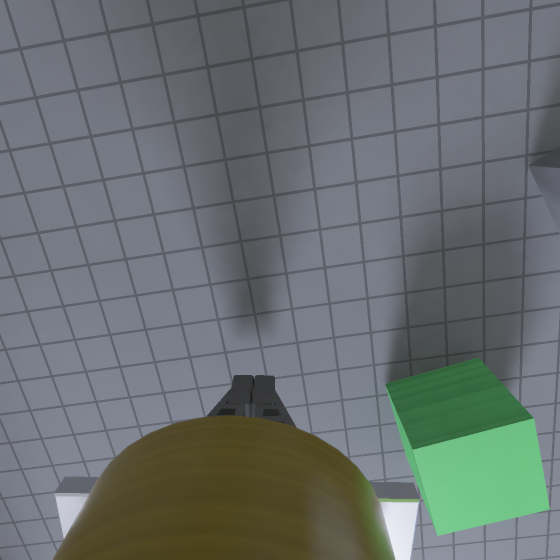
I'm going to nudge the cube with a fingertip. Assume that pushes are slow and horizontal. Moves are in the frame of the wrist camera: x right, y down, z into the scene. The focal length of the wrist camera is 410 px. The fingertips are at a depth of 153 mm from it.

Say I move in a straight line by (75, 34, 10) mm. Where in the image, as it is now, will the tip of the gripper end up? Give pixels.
(443, 468)

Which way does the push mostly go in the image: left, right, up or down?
right

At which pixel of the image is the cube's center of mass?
(459, 440)

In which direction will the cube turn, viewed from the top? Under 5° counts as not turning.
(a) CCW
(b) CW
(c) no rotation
a
